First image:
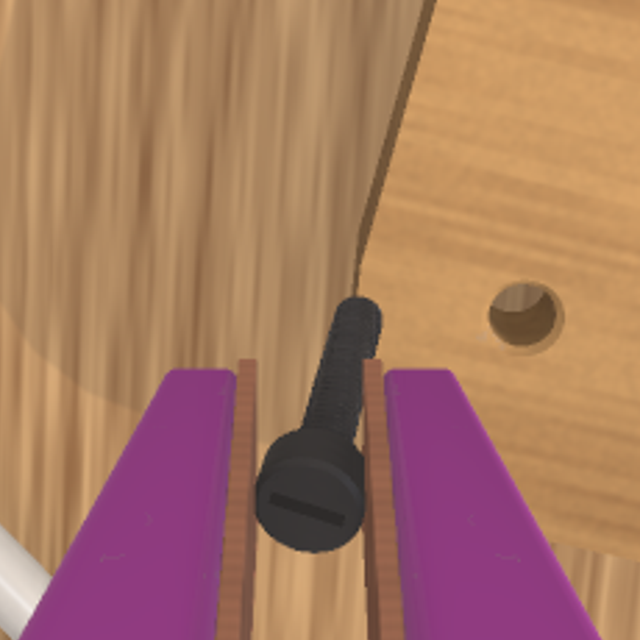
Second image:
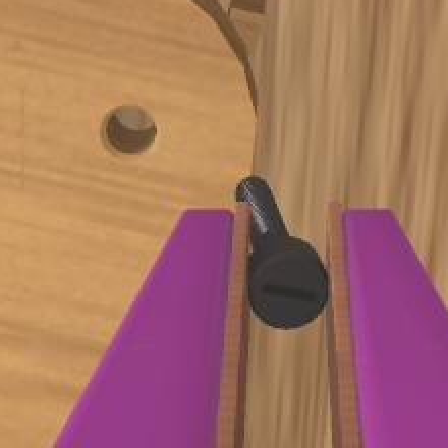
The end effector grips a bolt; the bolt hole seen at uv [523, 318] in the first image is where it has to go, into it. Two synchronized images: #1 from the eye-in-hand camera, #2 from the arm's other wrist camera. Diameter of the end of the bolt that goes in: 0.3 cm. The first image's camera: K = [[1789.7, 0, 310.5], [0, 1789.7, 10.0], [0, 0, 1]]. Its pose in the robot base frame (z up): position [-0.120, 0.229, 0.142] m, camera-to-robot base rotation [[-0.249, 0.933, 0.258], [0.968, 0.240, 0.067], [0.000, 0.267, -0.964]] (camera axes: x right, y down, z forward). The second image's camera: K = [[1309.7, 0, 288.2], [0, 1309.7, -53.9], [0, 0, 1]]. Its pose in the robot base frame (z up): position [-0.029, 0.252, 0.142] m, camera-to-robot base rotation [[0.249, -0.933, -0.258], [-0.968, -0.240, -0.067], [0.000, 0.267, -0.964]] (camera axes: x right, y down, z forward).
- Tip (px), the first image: (359, 316)
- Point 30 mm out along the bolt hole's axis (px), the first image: (596, 594)
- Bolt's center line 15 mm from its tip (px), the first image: (319, 462)
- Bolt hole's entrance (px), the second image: (130, 133)
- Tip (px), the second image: (252, 192)
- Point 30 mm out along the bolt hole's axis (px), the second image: (76, 323)
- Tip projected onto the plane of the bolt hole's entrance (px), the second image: (253, 163)
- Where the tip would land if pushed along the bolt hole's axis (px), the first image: (356, 277)

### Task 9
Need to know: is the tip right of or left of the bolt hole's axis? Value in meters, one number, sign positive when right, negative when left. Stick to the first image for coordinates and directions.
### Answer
-0.0099

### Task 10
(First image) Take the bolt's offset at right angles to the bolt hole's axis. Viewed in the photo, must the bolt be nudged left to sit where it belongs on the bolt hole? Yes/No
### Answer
No

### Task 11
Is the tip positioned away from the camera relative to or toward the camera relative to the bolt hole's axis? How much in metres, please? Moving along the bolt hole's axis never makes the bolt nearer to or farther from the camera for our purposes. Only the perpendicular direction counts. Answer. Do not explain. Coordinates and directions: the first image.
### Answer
Toward, 0.0046 m

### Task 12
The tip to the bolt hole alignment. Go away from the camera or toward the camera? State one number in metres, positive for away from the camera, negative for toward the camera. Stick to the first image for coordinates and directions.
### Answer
+0.0046

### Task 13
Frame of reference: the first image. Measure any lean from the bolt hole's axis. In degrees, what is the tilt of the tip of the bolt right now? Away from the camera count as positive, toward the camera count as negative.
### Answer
-4°

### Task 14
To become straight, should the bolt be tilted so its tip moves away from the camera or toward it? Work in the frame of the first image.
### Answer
It should be tilted so its tip moves away from the camera.

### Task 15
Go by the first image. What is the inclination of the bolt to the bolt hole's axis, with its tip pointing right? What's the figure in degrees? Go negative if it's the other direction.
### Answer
+10

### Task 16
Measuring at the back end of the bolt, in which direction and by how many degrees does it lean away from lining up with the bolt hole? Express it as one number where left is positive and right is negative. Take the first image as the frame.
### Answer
+10°

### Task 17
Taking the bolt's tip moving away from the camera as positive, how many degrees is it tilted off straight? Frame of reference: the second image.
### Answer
7°
